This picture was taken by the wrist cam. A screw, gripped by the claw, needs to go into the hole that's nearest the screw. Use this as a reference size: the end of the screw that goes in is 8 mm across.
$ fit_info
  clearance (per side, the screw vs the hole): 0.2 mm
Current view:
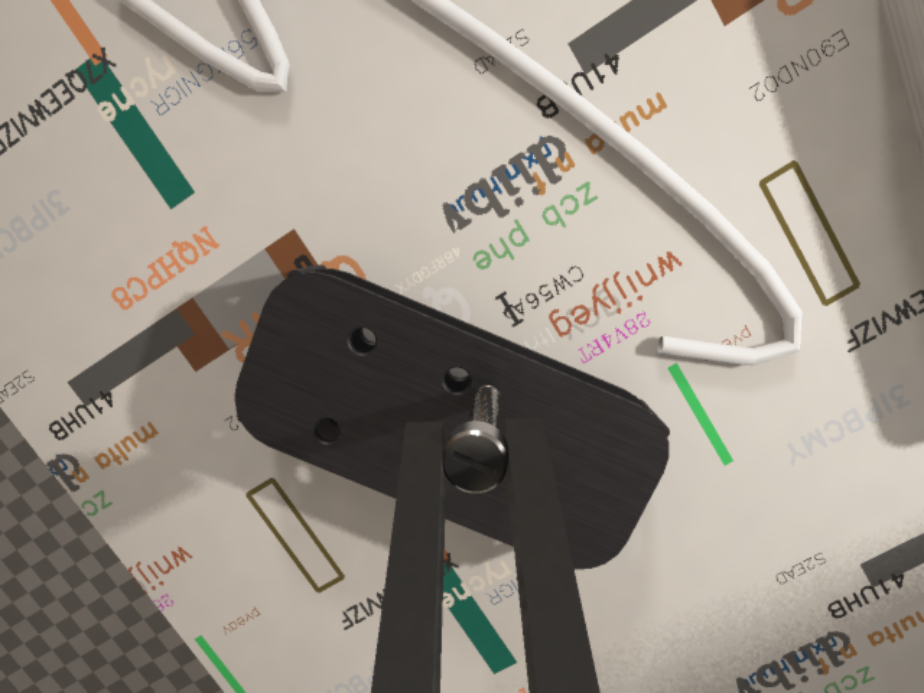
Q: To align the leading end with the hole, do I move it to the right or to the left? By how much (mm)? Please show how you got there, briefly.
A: Leading end at (488, 396), hole at (457, 380)
Gap along the axis ≈ 3.7 mm
Pushed straight in, it lands at (488, 393)
Its miss has a component of 32.2 px to the right
Scale that way ≈ 3.1 px/mm
Offset = 32.2 / 3.1 = 10.4 mm
Final answer: Left, 10.4 mm
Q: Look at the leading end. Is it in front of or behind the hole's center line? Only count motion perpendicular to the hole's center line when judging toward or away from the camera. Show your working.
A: Leading end at (488, 396), hole at (457, 380)
Gap along the axis ≈ 3.7 mm
Pushed straight in, it lands at (488, 393)
Its miss has a component of 9.7 px away from the viewer
Scale that way ≈ 3.0 px/mm
Offset = 9.7 / 3.0 = 3.2 mm
Final answer: Behind
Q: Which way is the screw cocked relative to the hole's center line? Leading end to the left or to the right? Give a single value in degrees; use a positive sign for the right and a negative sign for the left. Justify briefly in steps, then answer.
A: Leading end at (488, 396)
50 mm back along its center line: (475, 455)
If it were straight, that would be at (488, 455)
The difference has a component of 12.3 px to the left
At about 4.29 px/mm, that's 12.3 / 4.29 = 2.9 mm
Its rear end leans asin(2.9 / 50) = 3° that way, so its leading end points to the right
Final answer: 3
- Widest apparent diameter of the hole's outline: 26 px
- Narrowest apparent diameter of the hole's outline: 25 px
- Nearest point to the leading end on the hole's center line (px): (456, 383)
